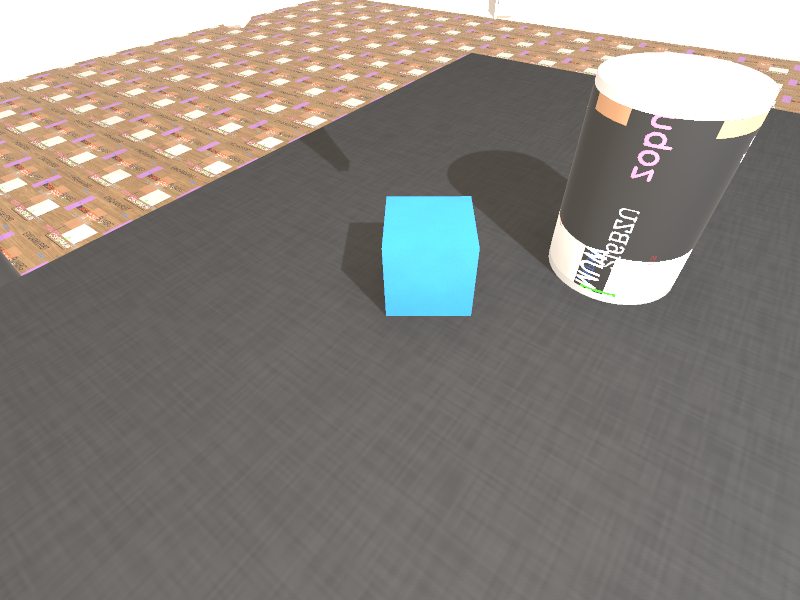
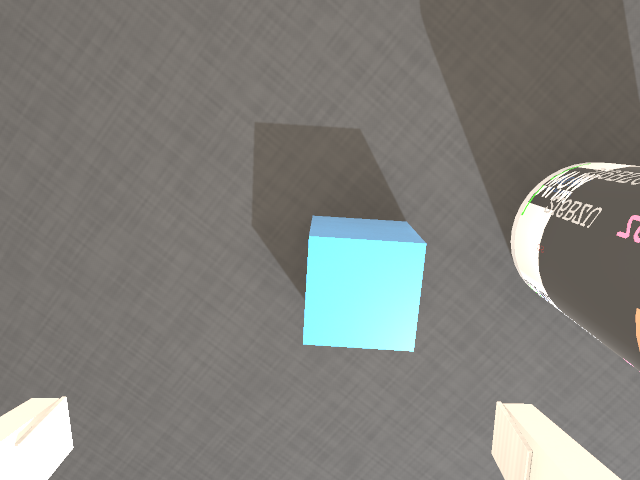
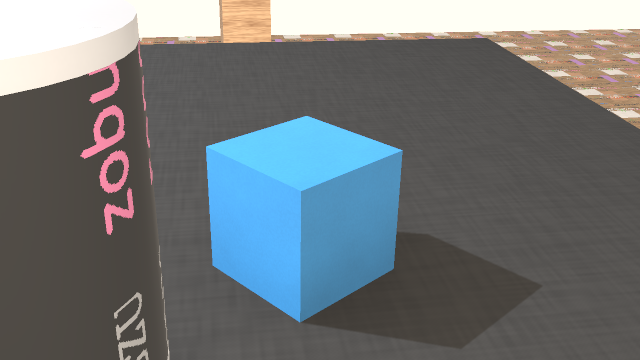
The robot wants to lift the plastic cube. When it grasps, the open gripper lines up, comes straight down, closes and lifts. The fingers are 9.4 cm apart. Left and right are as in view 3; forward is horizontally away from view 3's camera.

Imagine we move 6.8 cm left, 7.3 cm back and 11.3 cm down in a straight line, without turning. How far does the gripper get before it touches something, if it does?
About 7.3 cm
